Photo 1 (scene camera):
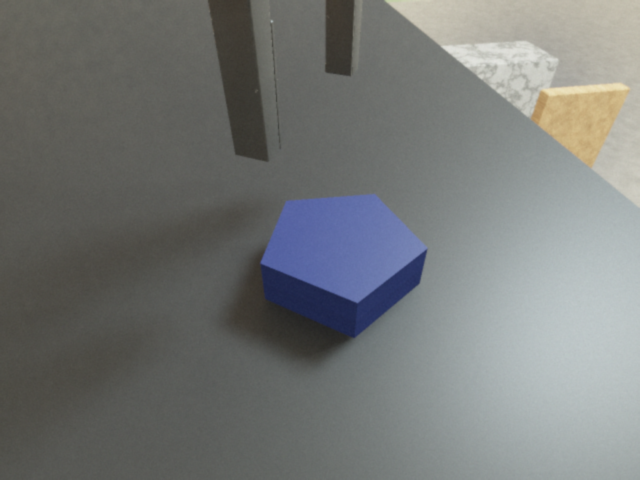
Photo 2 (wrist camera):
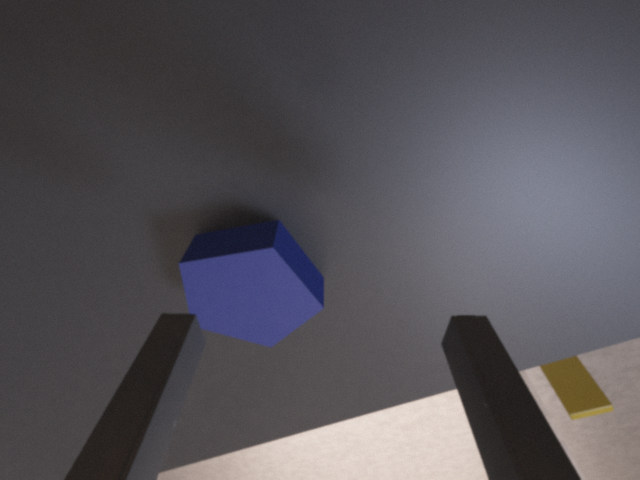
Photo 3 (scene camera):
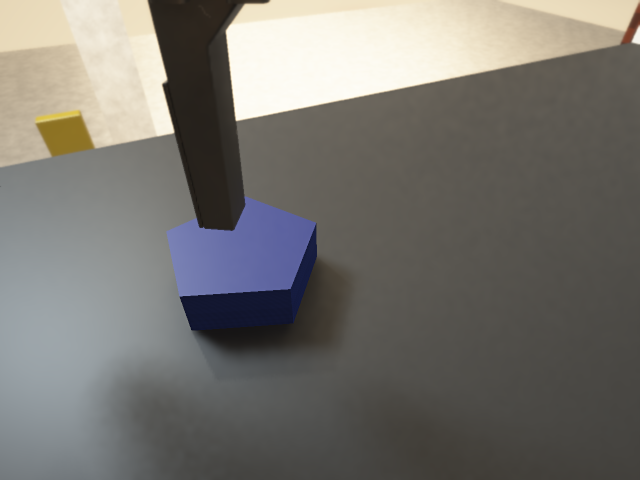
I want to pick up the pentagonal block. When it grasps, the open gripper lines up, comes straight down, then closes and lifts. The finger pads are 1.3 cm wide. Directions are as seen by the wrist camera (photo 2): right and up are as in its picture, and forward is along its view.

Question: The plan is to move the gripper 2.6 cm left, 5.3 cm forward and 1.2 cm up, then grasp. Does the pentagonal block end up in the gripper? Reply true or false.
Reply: true

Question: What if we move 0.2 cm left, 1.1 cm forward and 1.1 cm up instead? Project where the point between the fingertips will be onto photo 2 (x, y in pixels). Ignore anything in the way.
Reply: (316, 284)

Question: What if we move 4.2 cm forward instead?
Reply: (322, 300)
